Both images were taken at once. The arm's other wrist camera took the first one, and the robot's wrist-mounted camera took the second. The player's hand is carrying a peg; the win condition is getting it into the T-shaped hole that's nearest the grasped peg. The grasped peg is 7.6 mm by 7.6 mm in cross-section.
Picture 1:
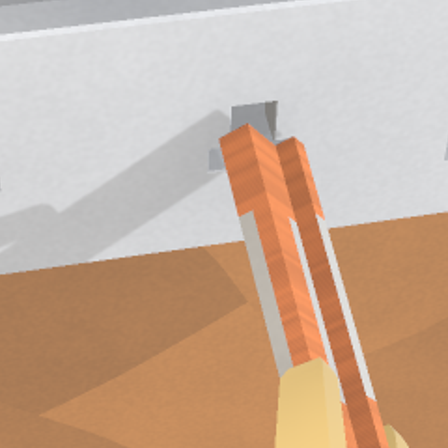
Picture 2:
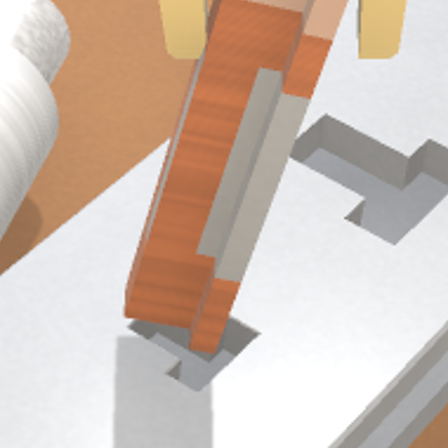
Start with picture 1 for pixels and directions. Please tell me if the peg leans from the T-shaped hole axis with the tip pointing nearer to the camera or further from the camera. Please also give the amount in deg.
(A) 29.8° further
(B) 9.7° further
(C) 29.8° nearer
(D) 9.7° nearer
D
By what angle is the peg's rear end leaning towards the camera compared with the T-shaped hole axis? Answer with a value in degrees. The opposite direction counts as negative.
-9.7
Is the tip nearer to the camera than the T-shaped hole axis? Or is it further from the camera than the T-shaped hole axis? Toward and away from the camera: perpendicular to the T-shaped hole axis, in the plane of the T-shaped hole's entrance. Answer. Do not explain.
Nearer
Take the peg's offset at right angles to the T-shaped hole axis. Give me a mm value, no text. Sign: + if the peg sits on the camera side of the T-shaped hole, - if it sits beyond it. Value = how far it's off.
1.6
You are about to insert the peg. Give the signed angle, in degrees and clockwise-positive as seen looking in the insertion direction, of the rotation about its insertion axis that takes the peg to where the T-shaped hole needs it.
+34.8°
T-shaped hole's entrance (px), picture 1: (252, 136)
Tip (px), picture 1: (252, 145)
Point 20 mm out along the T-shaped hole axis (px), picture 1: (297, 290)
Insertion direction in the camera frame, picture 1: [-0.21, -0.82, 0.53]
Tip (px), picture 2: (169, 311)
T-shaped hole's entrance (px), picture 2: (186, 337)
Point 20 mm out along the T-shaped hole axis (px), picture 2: (206, 150)
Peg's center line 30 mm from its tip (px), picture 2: (262, 39)
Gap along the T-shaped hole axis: 2.5 mm
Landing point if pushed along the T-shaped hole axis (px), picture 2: (167, 332)
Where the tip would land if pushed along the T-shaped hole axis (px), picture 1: (246, 126)
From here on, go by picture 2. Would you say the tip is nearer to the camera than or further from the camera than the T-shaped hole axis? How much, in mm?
Further, 0.2 mm
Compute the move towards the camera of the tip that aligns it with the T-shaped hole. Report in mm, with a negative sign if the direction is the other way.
0.2
